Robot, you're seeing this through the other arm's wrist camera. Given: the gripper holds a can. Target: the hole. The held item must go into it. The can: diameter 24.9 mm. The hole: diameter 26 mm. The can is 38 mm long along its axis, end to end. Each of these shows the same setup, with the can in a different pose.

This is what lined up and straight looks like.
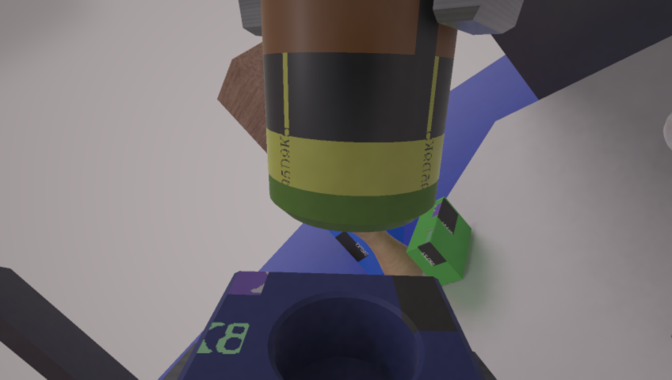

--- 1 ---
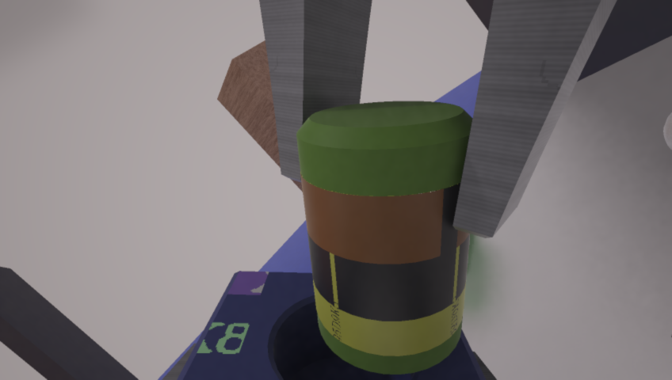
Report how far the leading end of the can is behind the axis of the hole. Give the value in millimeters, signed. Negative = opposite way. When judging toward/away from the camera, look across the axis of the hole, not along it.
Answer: 2
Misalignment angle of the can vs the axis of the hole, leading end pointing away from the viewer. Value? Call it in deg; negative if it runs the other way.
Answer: 4
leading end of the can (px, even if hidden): [387, 321]
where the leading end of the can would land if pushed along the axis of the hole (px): [386, 334]
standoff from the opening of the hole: 3 mm

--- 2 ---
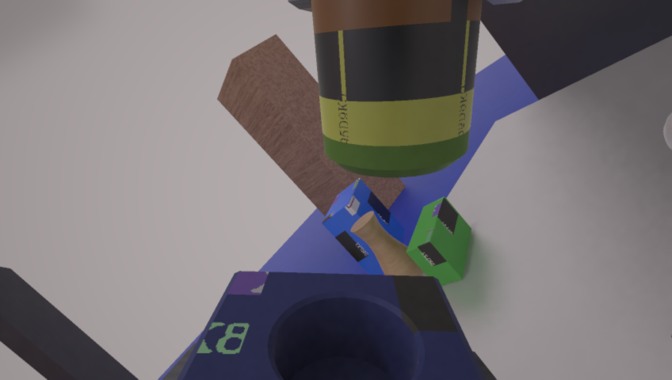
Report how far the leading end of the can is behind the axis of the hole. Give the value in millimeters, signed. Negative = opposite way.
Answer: 12
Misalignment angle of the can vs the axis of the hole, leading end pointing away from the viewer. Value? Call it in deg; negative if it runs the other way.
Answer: 6
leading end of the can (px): [393, 156]
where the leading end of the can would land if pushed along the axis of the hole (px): [382, 300]
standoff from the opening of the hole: 31 mm

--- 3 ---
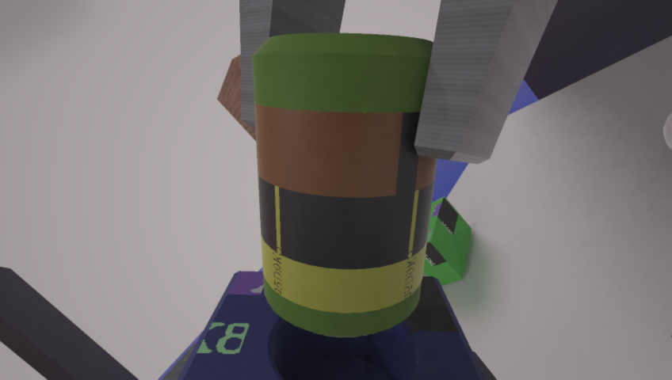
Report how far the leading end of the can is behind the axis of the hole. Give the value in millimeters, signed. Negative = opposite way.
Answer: -2
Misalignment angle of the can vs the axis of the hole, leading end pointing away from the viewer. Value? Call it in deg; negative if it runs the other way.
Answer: 0
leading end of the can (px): [341, 290]
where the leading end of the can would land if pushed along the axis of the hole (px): [339, 345]
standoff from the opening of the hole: 11 mm
